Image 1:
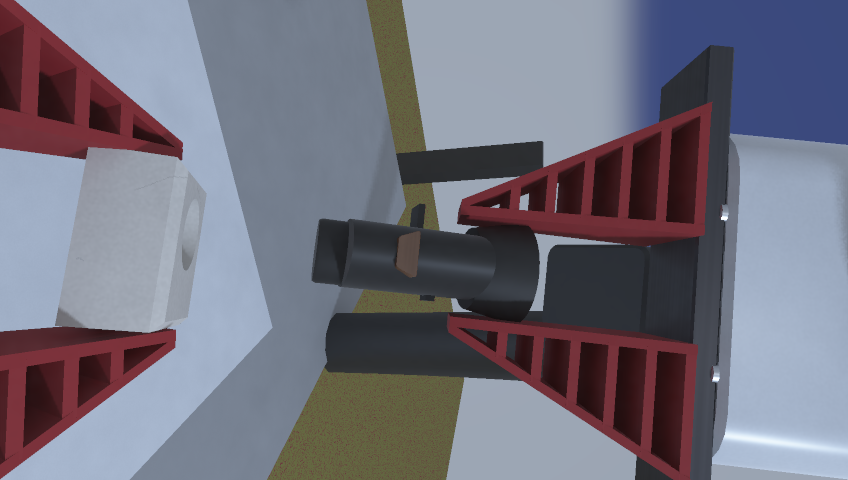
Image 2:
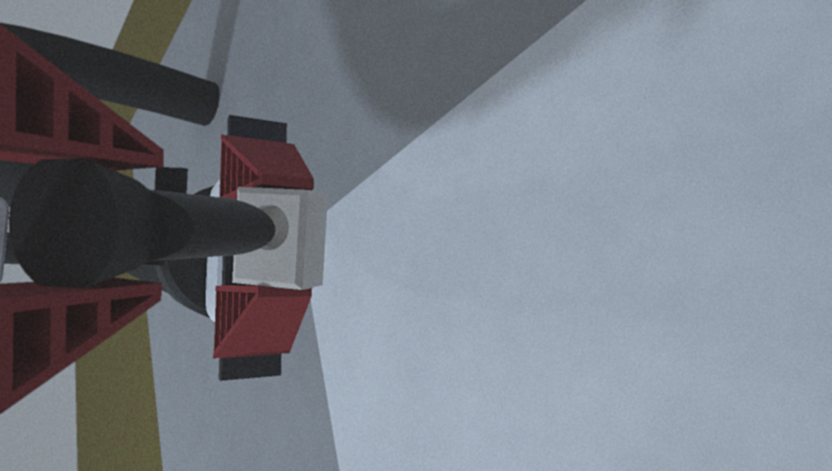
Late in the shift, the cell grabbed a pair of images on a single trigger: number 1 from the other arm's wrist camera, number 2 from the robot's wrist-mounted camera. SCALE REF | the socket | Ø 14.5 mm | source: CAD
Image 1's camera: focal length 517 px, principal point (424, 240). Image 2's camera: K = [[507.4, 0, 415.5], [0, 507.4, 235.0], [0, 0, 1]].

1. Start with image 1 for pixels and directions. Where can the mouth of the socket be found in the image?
(191, 234)
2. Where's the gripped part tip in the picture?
(315, 250)
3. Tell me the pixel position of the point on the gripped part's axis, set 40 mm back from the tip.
(485, 270)
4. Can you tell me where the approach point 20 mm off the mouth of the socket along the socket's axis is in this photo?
(293, 246)
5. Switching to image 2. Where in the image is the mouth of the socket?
(268, 227)
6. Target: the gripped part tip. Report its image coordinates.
(229, 226)
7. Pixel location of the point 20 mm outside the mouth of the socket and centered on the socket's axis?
(228, 226)
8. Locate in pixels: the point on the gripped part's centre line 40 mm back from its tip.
(99, 223)
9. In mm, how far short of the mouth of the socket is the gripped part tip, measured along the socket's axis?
24.8 mm
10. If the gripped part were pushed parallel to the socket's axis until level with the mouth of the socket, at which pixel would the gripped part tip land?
(278, 227)
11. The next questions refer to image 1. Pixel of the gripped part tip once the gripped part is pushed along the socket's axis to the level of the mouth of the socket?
(194, 235)
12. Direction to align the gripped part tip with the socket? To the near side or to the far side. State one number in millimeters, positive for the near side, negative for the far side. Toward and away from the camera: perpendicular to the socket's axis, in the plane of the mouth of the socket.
3.8
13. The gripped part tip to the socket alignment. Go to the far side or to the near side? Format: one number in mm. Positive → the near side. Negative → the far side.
3.8
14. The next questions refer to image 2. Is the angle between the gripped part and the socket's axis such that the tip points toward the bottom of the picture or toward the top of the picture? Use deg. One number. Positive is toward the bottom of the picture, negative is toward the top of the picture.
0
